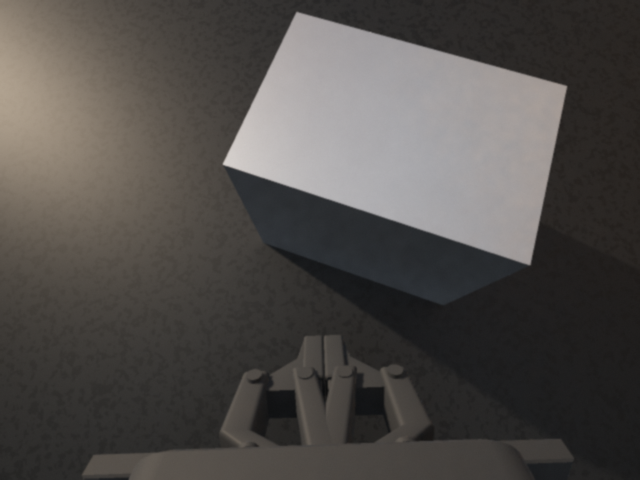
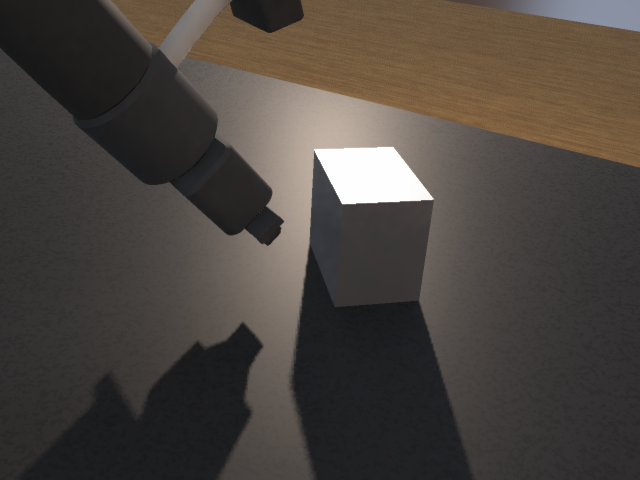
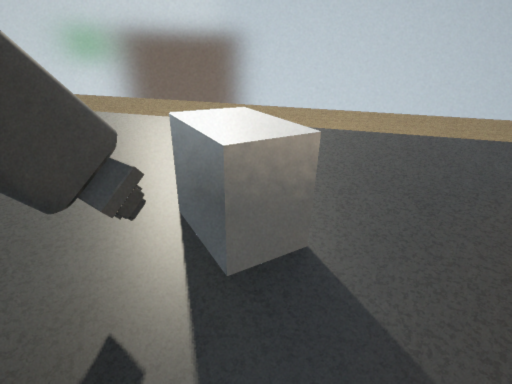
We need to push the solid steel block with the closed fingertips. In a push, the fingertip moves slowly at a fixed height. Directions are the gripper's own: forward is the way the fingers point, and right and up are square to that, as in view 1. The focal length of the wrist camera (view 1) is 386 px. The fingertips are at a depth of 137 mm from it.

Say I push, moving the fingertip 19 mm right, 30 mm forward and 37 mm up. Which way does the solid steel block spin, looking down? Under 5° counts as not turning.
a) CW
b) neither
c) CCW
b
